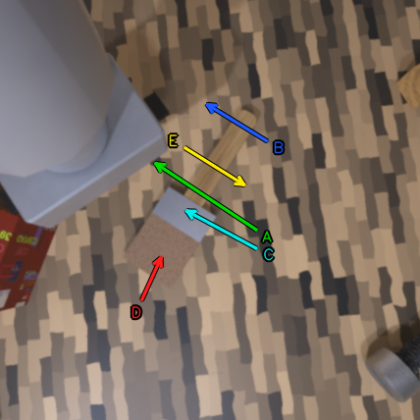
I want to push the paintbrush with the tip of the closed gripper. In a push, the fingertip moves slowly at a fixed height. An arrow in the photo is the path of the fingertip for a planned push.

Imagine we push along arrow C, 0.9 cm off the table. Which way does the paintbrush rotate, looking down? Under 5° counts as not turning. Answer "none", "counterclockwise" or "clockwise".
clockwise
